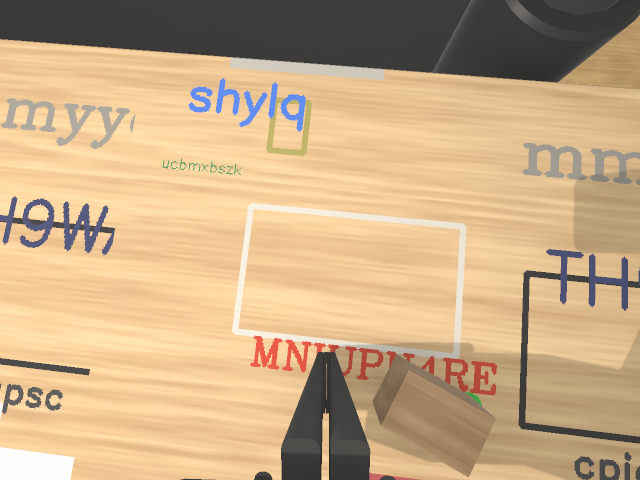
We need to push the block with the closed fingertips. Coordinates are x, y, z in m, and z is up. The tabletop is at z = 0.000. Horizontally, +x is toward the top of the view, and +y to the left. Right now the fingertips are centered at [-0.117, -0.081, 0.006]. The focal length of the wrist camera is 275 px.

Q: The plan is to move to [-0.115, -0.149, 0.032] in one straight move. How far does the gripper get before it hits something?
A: About 0.028 m
